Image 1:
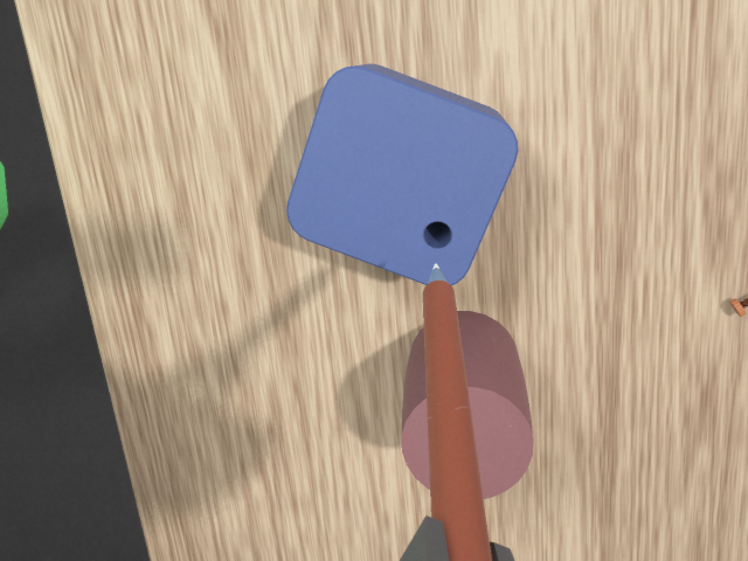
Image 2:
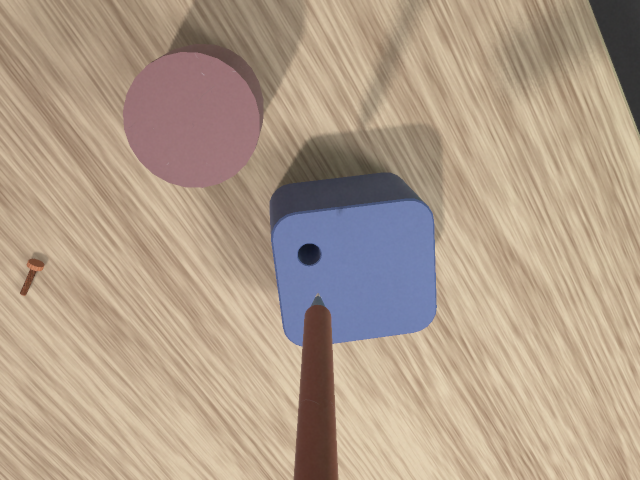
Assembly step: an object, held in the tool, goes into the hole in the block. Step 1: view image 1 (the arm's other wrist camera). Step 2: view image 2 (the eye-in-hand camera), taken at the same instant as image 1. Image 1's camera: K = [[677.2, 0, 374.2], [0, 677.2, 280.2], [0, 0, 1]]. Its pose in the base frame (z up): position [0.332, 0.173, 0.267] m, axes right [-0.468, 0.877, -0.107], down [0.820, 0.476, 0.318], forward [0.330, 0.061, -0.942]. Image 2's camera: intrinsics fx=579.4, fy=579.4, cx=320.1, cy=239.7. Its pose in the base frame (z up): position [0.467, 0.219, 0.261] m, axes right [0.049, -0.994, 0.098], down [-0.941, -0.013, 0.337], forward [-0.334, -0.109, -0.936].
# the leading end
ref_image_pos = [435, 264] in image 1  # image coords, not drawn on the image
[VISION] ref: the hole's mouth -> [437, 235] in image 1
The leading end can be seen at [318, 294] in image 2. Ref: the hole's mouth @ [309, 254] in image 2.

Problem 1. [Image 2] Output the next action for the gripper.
Swing the object's back end 5 deg to the right and 5 deg further from the camera, pivoting on its leading end. Move the object 0.8 mm nearer to the camera. Then push it straight in.
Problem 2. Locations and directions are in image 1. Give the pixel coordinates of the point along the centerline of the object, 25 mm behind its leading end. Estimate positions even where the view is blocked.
[439, 304]
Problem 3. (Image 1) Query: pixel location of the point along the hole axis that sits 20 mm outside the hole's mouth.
[436, 252]
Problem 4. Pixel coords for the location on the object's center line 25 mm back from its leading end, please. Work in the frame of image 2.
[317, 324]
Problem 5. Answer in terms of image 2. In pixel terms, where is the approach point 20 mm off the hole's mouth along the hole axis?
[313, 274]
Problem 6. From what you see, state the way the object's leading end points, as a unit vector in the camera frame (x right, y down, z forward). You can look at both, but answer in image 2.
[0.00, -0.27, 0.96]
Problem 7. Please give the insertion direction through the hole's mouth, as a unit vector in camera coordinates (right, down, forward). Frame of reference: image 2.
[-0.10, -0.34, 0.94]
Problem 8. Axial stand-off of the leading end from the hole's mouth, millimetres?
35.6 mm
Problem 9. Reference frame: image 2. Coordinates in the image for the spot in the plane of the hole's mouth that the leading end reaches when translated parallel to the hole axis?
[309, 256]
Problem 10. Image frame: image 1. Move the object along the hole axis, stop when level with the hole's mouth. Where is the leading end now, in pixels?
[438, 233]
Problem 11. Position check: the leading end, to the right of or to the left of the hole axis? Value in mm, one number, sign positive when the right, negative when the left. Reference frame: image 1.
+0.2
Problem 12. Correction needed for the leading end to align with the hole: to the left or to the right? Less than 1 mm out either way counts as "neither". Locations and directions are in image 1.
neither
